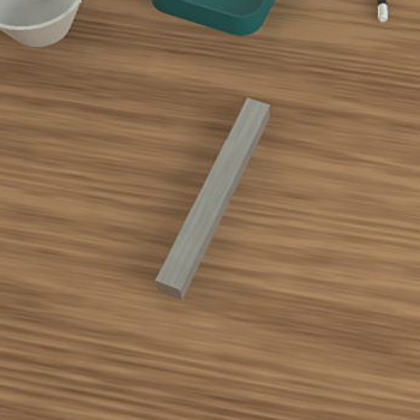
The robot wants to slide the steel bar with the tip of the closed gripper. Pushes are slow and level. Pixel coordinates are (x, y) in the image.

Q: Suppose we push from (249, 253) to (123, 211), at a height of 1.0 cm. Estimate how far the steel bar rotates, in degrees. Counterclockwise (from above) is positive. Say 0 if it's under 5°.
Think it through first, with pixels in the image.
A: In the image, it goes mostly left.
The center of mass is at (216, 193).
The push's line passes below the center of mass.
Pushing left, below the center of mass, turns it clockwise.
Answer: -43
